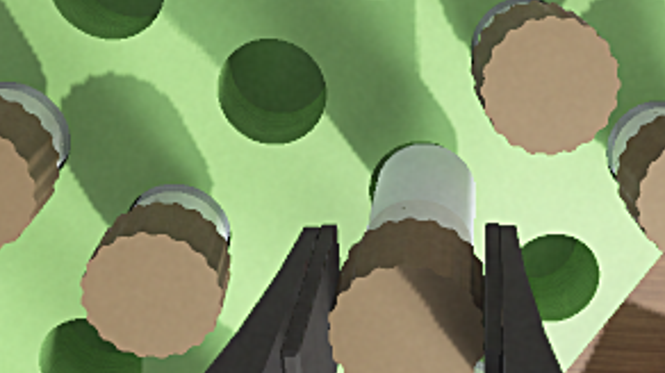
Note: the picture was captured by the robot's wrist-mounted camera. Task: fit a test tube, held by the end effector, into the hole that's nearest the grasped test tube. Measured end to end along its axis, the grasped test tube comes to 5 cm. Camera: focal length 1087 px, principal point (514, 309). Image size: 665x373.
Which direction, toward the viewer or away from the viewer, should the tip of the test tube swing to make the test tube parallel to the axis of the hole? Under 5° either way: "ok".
ok
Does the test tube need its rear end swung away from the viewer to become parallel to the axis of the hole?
no
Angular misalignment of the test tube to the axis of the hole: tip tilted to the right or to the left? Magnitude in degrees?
8° right
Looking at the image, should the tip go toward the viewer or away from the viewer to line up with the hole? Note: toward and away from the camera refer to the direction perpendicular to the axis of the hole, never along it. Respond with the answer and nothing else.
away
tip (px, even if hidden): (426, 187)
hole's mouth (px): (420, 190)
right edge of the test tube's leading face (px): (469, 181)
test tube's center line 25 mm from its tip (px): (418, 251)
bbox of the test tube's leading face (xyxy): [382, 146, 470, 227]
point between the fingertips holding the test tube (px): (413, 279)
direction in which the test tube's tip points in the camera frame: [-0.02, -0.48, 0.88]
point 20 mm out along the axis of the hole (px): (427, 228)
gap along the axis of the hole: 7 mm
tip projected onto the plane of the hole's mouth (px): (424, 176)
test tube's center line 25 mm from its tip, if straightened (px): (437, 238)
